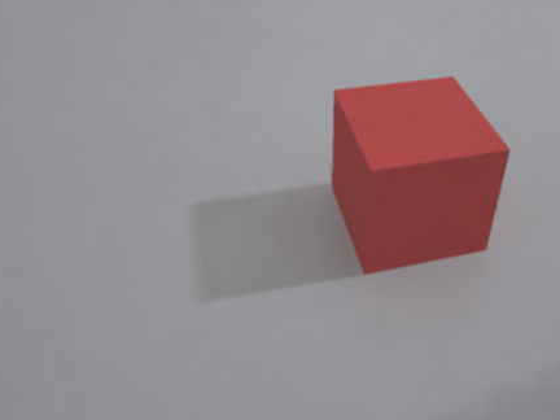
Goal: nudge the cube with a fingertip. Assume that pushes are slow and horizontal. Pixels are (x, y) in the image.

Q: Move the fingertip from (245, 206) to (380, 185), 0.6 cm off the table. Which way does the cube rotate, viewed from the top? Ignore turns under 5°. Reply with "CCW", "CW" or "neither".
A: CW
